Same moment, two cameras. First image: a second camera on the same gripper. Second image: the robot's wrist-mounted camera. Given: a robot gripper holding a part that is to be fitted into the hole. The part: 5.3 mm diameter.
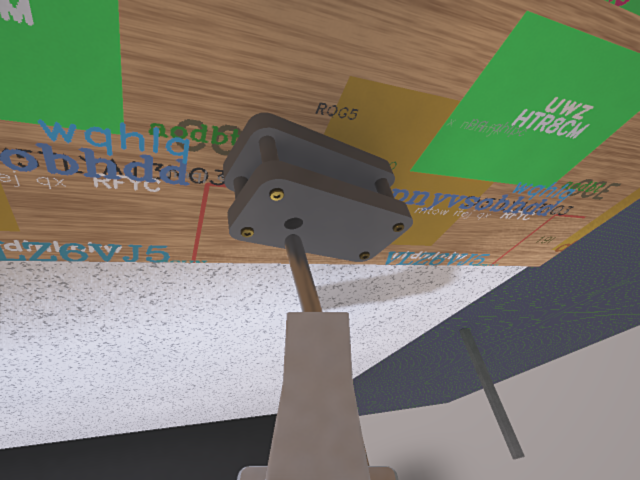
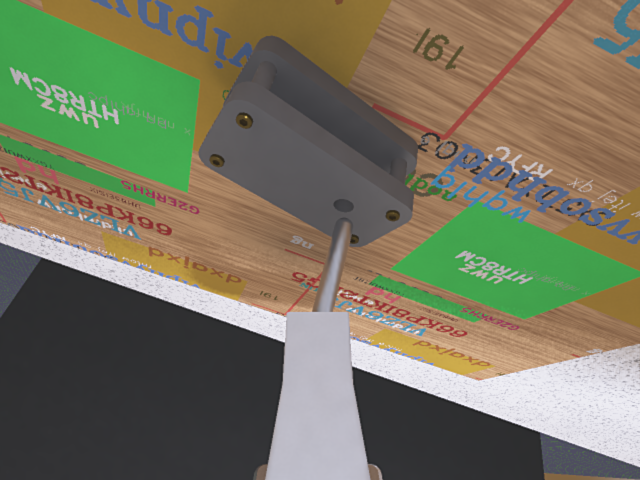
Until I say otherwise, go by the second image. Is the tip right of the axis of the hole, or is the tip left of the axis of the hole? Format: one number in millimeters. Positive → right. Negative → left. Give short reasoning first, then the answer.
Tip at (345,219), hole at (343,205)
Gap along the axis ≈ 4.7 mm
Pushed straight in, it lands at (348,206)
Its miss has a component of 4.9 px right
Scale that way ≈ 3.42 px/mm
Offset = 4.9 / 3.42 = 1.4 mm
Answer: 1.4
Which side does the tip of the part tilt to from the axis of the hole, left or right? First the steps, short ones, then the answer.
Tip at (345,219)
20 mm back along its center line: (329,283)
If it were straight, that would be at (333,280)
The difference has a component of 3.2 px left
At about 3.84 px/mm, that's 3.2 / 3.84 = 0.8 mm
Its rear end leans asin(0.8 / 20) = 2° that way, so its tip points right
Answer: right
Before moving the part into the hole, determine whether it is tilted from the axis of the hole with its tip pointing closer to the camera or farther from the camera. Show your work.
Tip at (345,219)
20 mm back along its center line: (329,283)
If it were straight, that would be at (333,280)
The difference has a component of 4.1 px farther from the camera
At about 1.75 px/mm, that's 4.1 / 1.75 = 2.3 mm
Its rear end leans asin(2.3 / 20) = 7° that way, so its tip points closer to the camera
Answer: closer
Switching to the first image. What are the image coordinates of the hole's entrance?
(293,223)
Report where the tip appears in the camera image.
(291,236)
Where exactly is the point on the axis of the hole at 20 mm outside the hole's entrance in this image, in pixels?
(305,279)
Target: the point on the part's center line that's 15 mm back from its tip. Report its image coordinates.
(302,275)
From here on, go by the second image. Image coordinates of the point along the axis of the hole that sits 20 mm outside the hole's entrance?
(331,264)
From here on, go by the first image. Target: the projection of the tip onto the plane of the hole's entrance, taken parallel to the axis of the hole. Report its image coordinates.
(289,224)
